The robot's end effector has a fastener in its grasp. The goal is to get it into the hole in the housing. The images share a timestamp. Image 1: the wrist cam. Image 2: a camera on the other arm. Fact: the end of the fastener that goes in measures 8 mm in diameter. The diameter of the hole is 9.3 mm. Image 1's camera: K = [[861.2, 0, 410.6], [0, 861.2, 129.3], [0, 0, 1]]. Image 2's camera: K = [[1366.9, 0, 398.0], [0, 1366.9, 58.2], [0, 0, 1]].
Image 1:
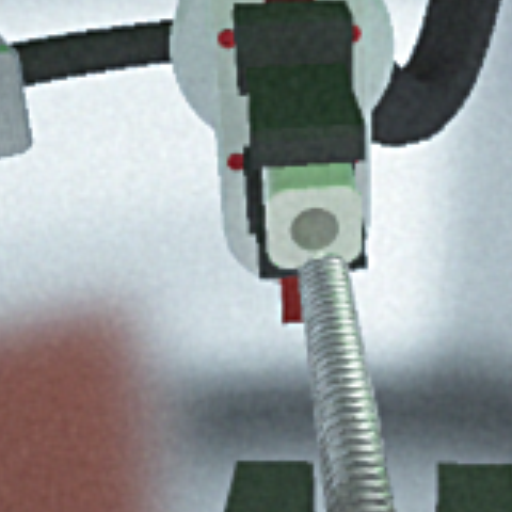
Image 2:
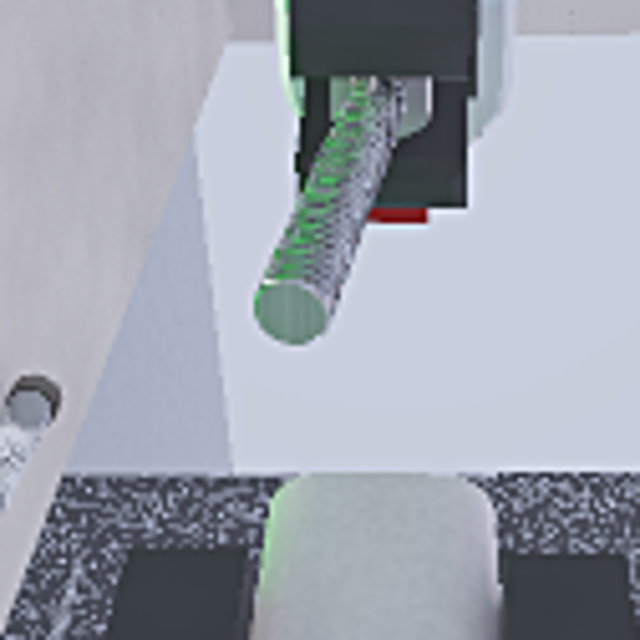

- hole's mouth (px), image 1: (314, 229)
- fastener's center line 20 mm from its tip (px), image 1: (339, 370)
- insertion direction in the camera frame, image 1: [-0.18, -0.39, 0.90]

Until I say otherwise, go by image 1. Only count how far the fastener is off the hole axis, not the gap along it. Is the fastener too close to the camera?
Yes.

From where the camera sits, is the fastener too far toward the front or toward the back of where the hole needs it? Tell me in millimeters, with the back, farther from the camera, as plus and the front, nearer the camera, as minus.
-10.0 mm
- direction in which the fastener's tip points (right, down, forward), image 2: [-0.16, 0.41, -0.90]
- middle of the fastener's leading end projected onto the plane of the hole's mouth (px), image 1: (308, 182)
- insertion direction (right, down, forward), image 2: [-0.02, 0.42, -0.91]
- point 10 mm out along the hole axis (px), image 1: (319, 257)
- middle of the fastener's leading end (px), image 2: (290, 314)
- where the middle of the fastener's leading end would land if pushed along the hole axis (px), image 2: (254, 549)
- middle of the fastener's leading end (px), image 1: (323, 271)
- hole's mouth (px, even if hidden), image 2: (384, 559)
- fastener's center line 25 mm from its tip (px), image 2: (342, 186)

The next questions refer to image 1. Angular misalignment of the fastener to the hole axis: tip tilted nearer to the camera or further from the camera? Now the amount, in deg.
8.2° nearer

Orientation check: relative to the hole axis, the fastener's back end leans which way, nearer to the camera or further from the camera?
further
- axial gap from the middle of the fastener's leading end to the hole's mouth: 30.5 mm

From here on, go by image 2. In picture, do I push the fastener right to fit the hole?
Yes

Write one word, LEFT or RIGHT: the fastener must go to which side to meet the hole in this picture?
RIGHT
